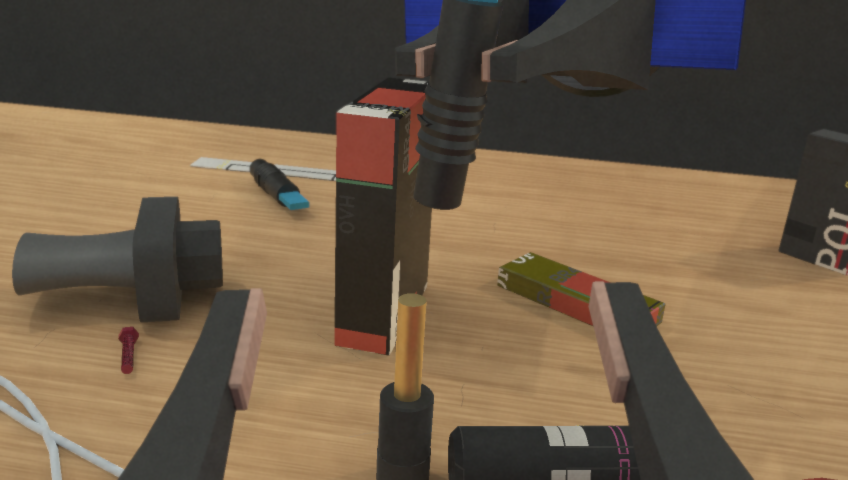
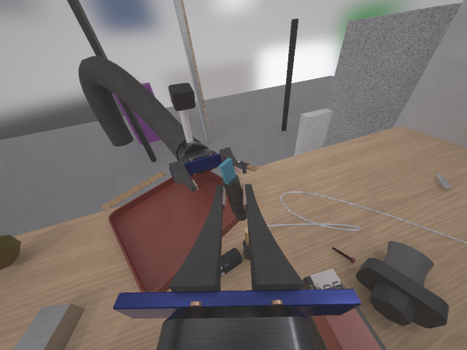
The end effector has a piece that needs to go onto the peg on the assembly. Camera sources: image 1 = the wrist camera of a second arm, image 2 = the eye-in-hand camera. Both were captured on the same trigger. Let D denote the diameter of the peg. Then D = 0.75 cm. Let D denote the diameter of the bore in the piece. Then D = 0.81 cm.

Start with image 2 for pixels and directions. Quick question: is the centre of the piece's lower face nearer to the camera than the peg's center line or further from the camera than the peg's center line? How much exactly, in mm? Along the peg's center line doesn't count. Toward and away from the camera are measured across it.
2 mm nearer
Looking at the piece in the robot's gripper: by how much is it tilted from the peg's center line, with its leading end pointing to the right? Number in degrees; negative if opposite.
7
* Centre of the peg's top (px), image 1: x=412, y=300
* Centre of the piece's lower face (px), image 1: x=437, y=199
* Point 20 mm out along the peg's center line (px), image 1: x=416, y=230
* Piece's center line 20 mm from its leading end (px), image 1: x=450, y=123
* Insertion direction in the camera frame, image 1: [-0.05, 0.92, 0.40]
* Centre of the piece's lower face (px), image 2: x=241, y=215
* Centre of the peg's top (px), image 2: x=247, y=230
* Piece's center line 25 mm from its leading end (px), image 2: x=236, y=199
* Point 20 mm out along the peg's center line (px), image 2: x=246, y=219
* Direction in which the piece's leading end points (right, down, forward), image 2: [0.22, 0.75, 0.63]
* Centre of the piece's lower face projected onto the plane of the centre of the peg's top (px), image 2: x=243, y=231
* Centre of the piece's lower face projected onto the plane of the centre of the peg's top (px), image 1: x=430, y=301
